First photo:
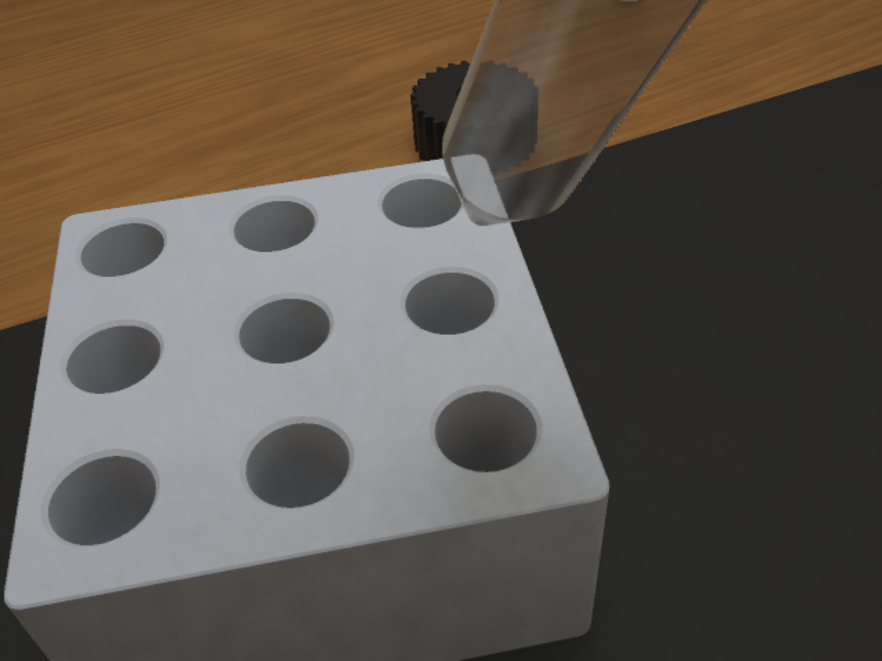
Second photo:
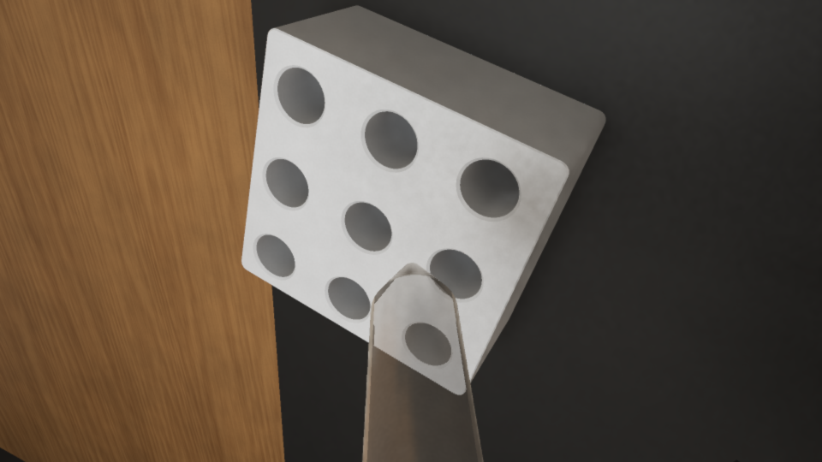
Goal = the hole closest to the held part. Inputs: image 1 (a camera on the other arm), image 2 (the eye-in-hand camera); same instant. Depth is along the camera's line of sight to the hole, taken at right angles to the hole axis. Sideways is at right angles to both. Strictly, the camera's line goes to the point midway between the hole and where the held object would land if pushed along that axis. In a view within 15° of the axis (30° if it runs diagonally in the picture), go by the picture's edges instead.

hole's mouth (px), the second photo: [487, 190]
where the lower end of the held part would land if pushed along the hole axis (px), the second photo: [488, 189]
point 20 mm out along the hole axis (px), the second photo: [466, 213]
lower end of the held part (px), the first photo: [481, 211]
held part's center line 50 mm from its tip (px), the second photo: [419, 398]
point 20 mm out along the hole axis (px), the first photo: [484, 365]
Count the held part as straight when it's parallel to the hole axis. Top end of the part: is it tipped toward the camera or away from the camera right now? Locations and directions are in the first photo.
toward
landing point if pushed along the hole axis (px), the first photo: [486, 426]
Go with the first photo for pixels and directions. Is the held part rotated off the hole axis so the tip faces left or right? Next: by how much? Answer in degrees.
left, 14°
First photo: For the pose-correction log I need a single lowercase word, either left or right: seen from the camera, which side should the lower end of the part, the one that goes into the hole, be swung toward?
right
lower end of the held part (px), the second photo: [412, 271]
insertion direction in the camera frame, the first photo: [0.05, 0.70, 0.71]
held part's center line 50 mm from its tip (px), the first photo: [576, 33]
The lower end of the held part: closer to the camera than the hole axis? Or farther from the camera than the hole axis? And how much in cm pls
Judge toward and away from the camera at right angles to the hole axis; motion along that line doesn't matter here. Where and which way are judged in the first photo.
farther, 0.01 cm
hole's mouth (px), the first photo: [485, 427]
